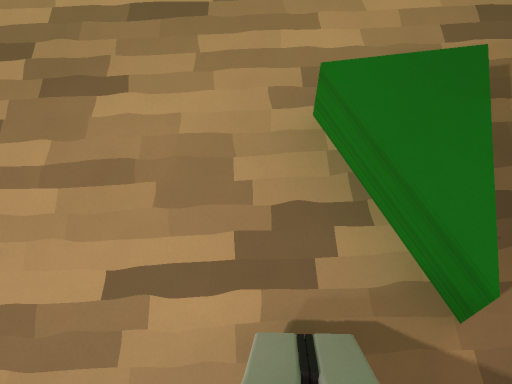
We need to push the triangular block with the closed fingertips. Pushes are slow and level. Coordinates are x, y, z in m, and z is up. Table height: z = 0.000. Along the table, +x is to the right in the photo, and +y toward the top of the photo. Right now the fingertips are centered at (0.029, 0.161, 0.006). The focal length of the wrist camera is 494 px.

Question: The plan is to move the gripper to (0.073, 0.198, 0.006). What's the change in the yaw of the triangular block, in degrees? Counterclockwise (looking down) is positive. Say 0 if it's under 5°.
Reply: 35
